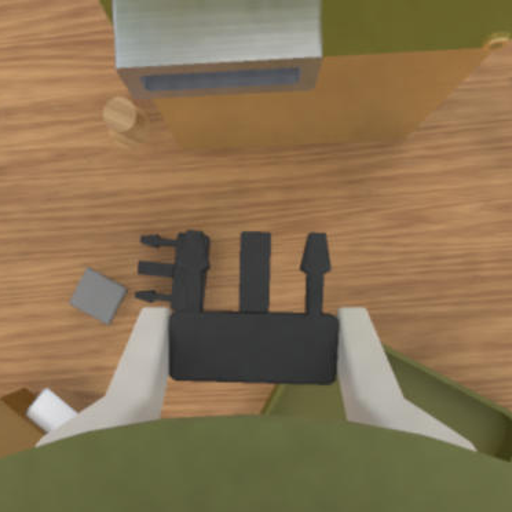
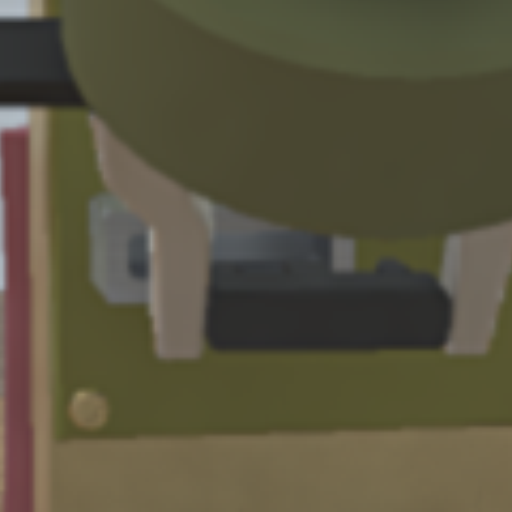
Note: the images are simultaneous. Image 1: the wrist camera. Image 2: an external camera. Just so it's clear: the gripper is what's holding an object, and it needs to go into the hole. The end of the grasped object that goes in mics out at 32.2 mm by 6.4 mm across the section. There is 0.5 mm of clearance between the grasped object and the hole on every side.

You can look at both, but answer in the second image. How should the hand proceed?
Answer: Swing the object's back end 3° to the right and 2° toward the top of the picture, pivoting on its leading end. Move the object 6 mm to the left and 1 mm toward the bottom of the picture. Then push it straight in.
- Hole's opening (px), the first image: (220, 79)
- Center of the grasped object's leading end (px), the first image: (255, 232)
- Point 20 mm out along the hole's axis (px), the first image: (224, 177)
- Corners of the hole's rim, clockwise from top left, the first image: (138, 76), (302, 67), (298, 83), (146, 91)
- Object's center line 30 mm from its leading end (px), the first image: (252, 370)
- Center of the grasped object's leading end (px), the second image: (304, 279)
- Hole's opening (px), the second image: (230, 254)
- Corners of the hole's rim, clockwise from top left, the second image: (128, 234), (332, 229), (332, 274), (129, 279)
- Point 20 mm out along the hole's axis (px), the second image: (251, 273)
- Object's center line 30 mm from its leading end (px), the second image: (328, 318)
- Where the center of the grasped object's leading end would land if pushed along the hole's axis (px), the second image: (269, 248)
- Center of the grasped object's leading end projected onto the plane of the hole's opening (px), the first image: (250, 76)
